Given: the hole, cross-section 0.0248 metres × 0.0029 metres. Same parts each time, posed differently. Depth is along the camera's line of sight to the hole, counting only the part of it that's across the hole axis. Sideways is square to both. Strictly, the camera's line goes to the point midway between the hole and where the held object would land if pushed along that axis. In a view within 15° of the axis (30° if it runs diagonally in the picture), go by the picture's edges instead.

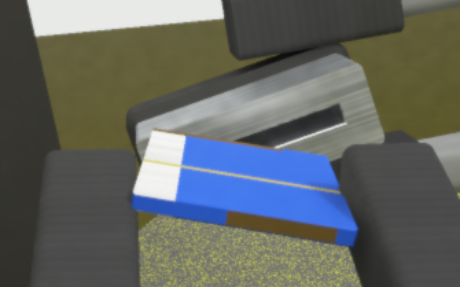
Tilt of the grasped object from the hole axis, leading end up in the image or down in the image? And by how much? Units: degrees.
1.7 degrees up
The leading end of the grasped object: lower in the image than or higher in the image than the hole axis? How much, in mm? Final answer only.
0.3 mm higher
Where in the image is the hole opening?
(260, 142)
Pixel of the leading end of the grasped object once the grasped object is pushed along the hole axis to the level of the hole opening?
(233, 140)

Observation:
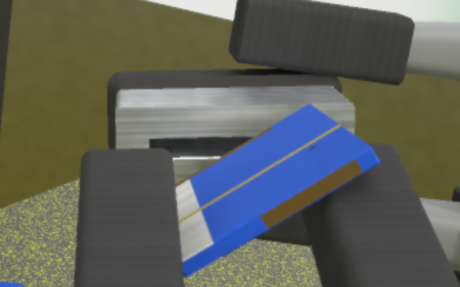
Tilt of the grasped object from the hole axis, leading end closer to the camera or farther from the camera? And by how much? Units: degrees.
2.3 degrees farther
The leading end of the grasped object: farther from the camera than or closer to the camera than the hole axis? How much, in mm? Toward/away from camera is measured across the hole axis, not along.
0.3 mm closer
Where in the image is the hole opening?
(235, 147)
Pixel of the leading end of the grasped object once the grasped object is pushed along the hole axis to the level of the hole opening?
(233, 145)

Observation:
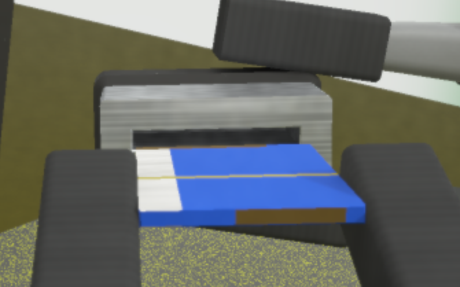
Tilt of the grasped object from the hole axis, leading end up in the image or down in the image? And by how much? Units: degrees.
0.0 degrees
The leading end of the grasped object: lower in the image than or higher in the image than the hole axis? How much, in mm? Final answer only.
0.0 mm
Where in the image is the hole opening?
(216, 138)
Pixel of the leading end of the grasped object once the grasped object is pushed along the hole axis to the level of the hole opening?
(216, 138)

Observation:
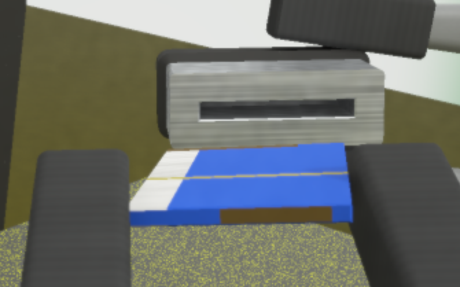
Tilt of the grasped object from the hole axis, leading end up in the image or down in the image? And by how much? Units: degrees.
0.0 degrees
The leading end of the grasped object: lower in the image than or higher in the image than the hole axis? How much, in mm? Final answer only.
2.3 mm lower
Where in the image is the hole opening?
(277, 109)
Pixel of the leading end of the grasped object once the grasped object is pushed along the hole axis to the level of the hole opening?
(236, 123)

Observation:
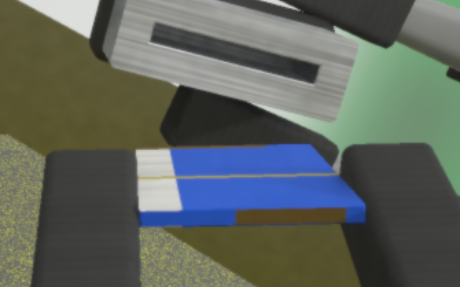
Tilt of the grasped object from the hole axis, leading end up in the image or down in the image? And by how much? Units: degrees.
1.9 degrees down
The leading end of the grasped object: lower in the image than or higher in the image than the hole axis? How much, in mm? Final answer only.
12.8 mm lower
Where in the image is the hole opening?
(236, 54)
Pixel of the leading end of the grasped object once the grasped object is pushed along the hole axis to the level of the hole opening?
(214, 142)

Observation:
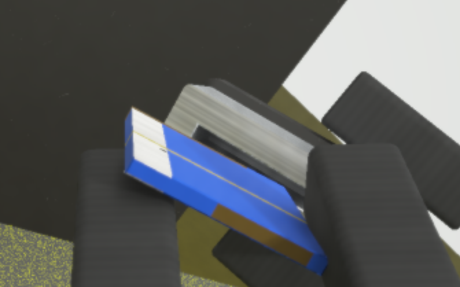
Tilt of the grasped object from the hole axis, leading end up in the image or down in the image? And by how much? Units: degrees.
10.0 degrees up
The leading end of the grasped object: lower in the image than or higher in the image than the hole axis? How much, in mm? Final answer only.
3.7 mm higher
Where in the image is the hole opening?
(264, 175)
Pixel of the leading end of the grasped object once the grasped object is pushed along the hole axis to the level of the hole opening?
(222, 150)

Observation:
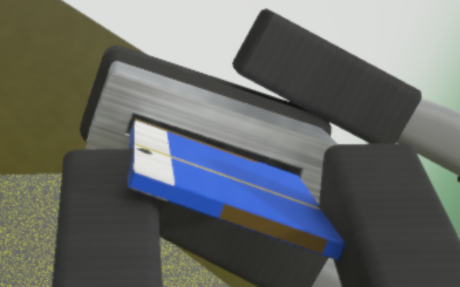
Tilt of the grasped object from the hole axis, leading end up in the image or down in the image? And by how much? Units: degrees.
0.3 degrees down
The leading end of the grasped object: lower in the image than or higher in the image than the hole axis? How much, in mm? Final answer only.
0.3 mm lower
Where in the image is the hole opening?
(214, 151)
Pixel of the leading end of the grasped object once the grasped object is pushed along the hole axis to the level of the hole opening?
(214, 153)

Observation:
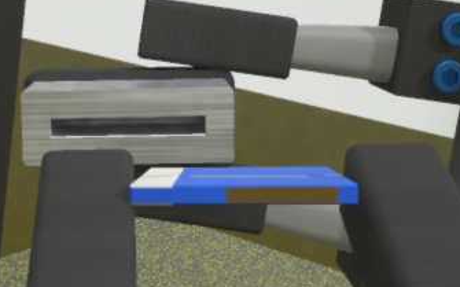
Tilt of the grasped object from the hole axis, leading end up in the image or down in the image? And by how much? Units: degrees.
7.3 degrees down
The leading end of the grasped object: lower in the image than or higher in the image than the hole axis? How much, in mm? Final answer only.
3.3 mm lower
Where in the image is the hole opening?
(127, 126)
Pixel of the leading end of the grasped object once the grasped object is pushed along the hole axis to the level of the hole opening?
(225, 147)
